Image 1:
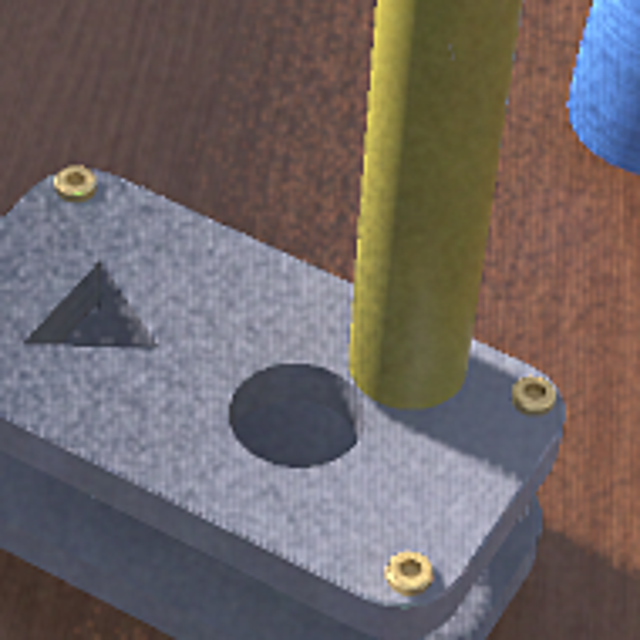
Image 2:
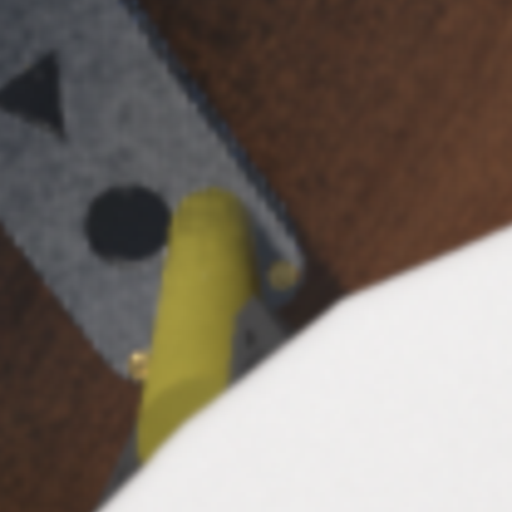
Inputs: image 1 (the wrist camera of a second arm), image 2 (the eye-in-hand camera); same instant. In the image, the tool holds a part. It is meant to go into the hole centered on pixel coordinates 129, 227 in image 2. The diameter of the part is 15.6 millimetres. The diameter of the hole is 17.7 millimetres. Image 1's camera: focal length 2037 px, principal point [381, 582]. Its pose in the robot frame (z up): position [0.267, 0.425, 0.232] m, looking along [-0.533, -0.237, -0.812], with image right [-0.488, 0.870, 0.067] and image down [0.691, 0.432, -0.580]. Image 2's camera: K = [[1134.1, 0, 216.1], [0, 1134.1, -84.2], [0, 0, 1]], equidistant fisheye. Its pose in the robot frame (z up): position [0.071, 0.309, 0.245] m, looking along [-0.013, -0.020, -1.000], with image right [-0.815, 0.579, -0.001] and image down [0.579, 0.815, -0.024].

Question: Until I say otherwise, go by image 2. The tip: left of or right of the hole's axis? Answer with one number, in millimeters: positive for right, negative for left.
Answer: 16.0
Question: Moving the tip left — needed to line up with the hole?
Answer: Yes
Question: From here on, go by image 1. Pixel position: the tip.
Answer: [407, 364]
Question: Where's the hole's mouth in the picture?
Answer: [297, 414]
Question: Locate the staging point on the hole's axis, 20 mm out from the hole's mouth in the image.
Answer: [302, 307]
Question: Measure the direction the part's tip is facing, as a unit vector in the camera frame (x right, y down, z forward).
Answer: [-0.07, 0.58, 0.81]
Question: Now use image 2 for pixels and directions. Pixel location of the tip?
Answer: [212, 227]
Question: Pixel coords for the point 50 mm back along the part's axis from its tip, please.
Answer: [210, 309]
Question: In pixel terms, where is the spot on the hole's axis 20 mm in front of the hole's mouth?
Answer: [120, 255]
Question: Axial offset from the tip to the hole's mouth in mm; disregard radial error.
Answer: 2.2 mm
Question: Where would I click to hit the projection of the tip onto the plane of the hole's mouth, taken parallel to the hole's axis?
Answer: [212, 224]
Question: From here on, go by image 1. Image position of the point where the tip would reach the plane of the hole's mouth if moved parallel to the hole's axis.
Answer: [406, 375]
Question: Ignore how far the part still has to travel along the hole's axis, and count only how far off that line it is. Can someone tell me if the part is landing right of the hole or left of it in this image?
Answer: It's landing right of it.
